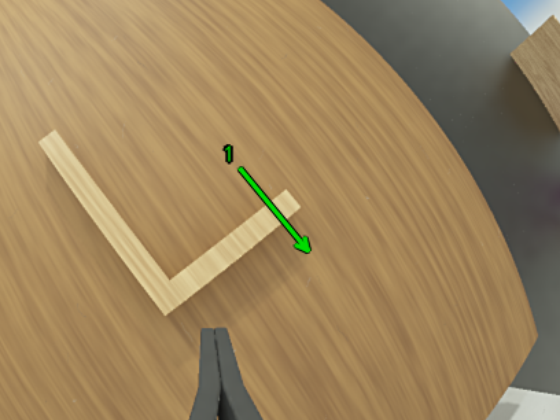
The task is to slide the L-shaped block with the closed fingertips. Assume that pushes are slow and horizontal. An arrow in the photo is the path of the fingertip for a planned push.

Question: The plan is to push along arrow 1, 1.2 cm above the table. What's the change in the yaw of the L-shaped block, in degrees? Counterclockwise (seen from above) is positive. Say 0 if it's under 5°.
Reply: -27
